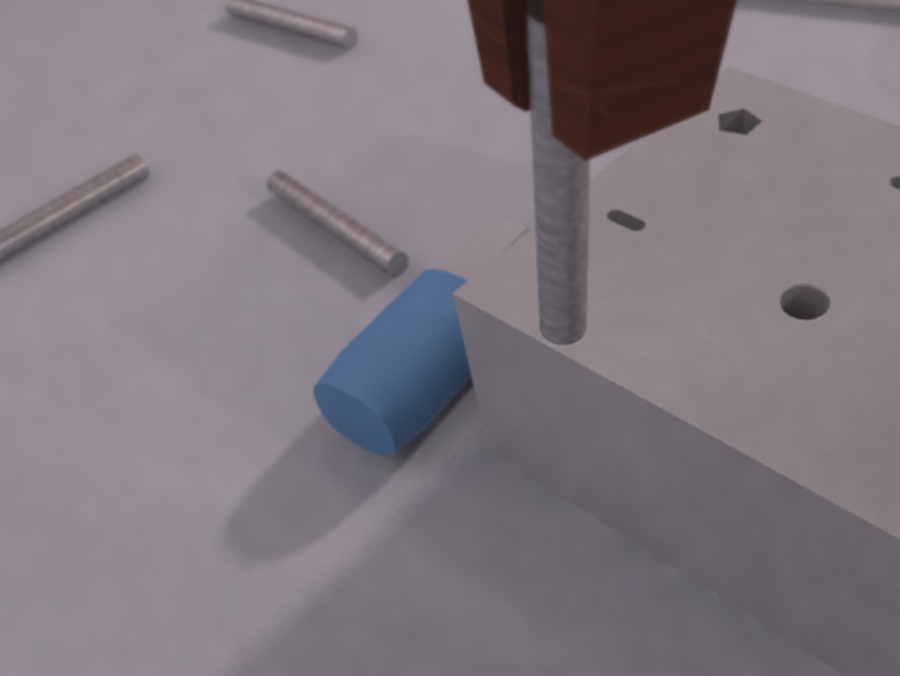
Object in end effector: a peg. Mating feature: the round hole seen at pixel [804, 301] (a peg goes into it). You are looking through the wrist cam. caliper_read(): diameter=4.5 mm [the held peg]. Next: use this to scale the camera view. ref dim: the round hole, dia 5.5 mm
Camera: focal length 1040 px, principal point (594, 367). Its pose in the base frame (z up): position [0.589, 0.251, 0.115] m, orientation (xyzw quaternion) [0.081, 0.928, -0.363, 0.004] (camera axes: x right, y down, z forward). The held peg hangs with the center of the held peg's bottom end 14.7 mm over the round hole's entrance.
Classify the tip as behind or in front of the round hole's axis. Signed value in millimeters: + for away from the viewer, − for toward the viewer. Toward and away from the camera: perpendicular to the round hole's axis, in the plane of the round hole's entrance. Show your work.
Tip at (563, 326), round hole at (804, 301)
Gap along the axis ≈ 14.7 mm
Pushed straight in, it lands at (575, 424)
Its miss has a component of 123.9 px toward the viewer
Scale that way ≈ 6.68 px/mm
Offset = 123.9 / 6.68 = 18.5 mm
Answer: -18.5
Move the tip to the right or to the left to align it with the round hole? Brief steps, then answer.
Tip at (563, 326), round hole at (804, 301)
Gap along the axis ≈ 14.7 mm
Pushed straight in, it lands at (575, 424)
Its miss has a component of 227.5 px to the left
Scale that way ≈ 9.14 px/mm
Offset = 227.5 / 9.14 = 24.9 mm
Answer: right
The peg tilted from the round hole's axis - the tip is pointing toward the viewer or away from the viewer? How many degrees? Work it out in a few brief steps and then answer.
If it were straight, the peg would be seen about 45° from end-on
It's seen about 38° from end-on
Its top leans 45 - 38 = 7° toward the viewer, so its tip points away from the viewer
Answer: away, 7 degrees
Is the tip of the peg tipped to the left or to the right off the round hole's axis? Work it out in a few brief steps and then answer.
Tip at (563, 326)
20 mm back along its center line: (561, 170)
If it were straight, that would be at (541, 151)
The difference has a component of 22.7 px to the right
At about 12.41 px/mm, that's 22.7 / 12.41 = 1.8 mm
Its top leans asin(1.8 / 20) = 5° that way, so its tip points to the left
Answer: left
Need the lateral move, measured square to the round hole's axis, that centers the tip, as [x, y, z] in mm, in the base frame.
[-28.3, -12.7, 0.0]
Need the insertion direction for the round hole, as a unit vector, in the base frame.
[0.00, 0.00, -1.00]
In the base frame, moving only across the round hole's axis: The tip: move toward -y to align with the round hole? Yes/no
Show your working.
Move to the right ≈ 24.9 mm, along [-0.98, 0.22, 0.00]
Move away from the viewer ≈ 18.5 mm, along [-0.22, -0.98, 0.00]
y: 24.9 × 0.22 + 18.5 × -0.98 = -12.7 mm
Answer: yes
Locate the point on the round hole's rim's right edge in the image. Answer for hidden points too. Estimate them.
(828, 301)
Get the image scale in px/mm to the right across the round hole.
8.8
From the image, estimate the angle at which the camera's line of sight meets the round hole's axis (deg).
46 degrees
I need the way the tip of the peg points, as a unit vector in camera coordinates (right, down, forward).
[-0.02, 0.58, 0.81]
